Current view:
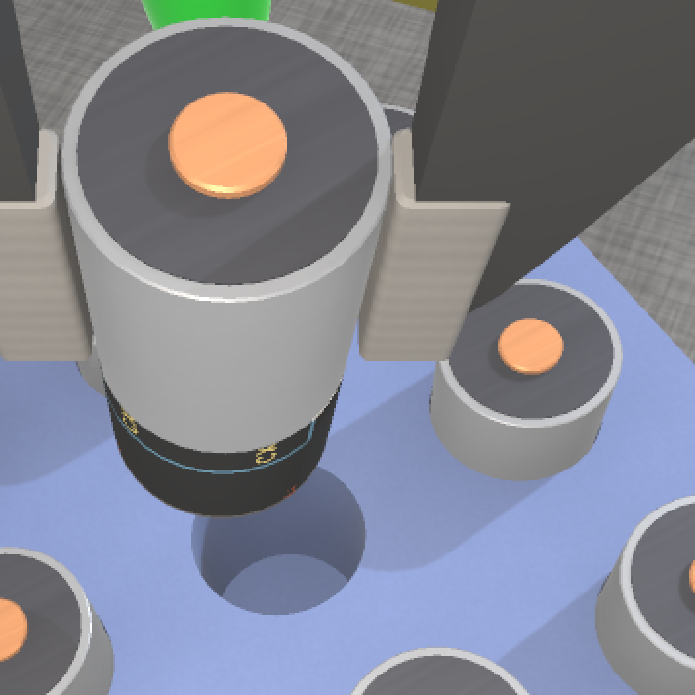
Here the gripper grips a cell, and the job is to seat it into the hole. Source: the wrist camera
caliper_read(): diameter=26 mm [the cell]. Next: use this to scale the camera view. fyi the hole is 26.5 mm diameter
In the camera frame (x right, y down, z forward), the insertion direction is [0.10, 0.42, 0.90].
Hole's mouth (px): (277, 534)
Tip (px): (221, 417)
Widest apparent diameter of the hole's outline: 175 px
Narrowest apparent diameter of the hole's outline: 155 px
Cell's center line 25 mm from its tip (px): (223, 312)
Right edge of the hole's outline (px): (364, 520)
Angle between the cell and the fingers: 1°
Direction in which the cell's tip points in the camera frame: [-0.01, 0.28, 0.96]
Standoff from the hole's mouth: 0.0380 m
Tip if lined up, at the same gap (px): (260, 394)
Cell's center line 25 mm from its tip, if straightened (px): (196, 282)
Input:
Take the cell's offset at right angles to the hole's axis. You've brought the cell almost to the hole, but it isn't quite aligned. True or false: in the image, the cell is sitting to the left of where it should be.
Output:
True
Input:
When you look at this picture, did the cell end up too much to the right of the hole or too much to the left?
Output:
left
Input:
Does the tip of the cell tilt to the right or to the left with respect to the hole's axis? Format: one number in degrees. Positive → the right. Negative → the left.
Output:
-5
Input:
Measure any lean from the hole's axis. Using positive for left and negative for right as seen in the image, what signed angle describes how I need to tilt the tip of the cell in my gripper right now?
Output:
-5°
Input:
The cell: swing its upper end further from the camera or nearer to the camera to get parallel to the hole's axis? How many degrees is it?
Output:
9° further
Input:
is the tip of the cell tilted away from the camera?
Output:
yes
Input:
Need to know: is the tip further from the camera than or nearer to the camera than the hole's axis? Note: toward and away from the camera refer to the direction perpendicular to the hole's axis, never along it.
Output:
Nearer
